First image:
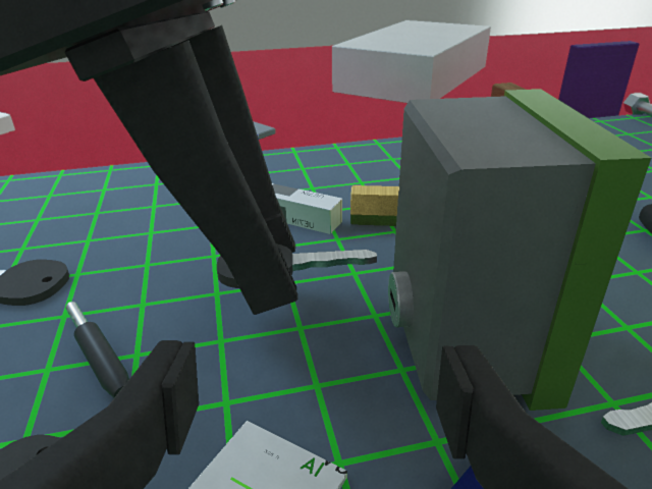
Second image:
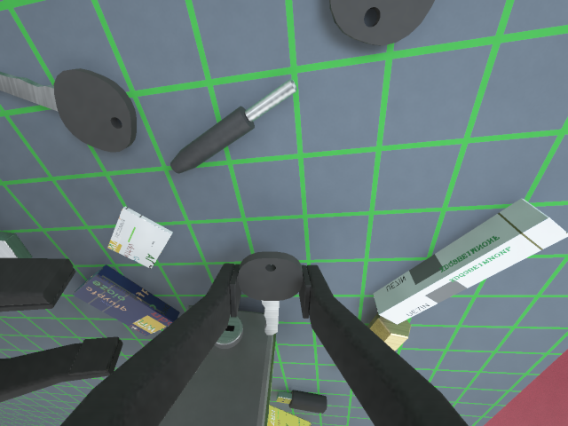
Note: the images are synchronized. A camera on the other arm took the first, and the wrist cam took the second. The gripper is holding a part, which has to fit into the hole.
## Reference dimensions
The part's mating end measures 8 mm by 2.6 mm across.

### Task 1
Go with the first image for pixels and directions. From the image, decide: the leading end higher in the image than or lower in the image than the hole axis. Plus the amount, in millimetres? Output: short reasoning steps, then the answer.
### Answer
Leading end at x=376, y=257, hole at x=393, y=299
Gap along the axis ≈ 1.6 mm
Pushed straight in, it lands at x=381, y=257
Its miss has a component of 42.8 px toward the top of the picture
Scale that way ≈ 3.05 px/mm
Offset = 42.8 / 3.05 = 14.0 mm
So: higher, 14.0 mm

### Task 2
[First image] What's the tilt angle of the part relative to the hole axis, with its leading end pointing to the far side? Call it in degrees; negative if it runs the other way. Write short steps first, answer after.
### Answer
If it were straight, the part would be seen about 81° from end-on
It's seen about 82° from end-on
Its rear end leans 82 - 81 = 1° to the far side, so its leading end points to the near side
So: -1

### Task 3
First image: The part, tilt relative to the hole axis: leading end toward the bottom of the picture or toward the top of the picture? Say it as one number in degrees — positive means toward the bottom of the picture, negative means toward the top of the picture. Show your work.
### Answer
Leading end at x=376, y=257
50 mm back along its center line: x=231, y=265
If it were straight, that would be at x=231, y=265
The difference has a component of 0.7 px toward the bottom of the picture
At about 2.92 px/mm, that's 0.7 / 2.92 = 0.2 mm
Its rear end leans asin(0.2 / 50) = 0° that way
So: 0

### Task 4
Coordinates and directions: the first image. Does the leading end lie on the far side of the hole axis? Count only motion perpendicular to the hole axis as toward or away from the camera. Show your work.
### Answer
The first image: leading end at x=376, y=257, hole at x=393, y=299
The second image: leading end at x=269, y=332, hole at x=226, y=327
Let g be the gap along the axis, d the offset away from the first image's camera, and s the offset downward in the first image
s ≈ -14.0 mm
In the first image it looks 4.7 mm out along the axis: 0.98 g + 0.18 d + 0.01 s = 4.7
In the second image it looks 20.5 mm across the axis (right is positive): 0.98 d - 0.2 s = 20.5
Solving: g = 1.6 mm, d = 18.1 mm
So: yes

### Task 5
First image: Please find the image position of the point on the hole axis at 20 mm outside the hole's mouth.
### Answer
x=328, y=303

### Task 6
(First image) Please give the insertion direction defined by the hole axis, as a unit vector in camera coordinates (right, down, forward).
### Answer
[1.00, -0.05, 0.05]

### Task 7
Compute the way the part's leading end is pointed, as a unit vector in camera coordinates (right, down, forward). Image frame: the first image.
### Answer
[1.00, -0.06, 0.05]

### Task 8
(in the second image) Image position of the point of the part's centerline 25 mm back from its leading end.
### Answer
x=270, y=302

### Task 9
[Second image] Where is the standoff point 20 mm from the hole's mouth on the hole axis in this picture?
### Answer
x=222, y=305

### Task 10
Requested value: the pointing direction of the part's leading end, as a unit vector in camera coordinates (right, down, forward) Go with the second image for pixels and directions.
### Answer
[-0.02, 0.81, 0.58]

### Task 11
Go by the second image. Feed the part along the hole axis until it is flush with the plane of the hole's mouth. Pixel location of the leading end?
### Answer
x=269, y=334

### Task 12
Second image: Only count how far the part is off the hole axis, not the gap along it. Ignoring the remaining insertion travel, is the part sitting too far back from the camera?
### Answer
No.
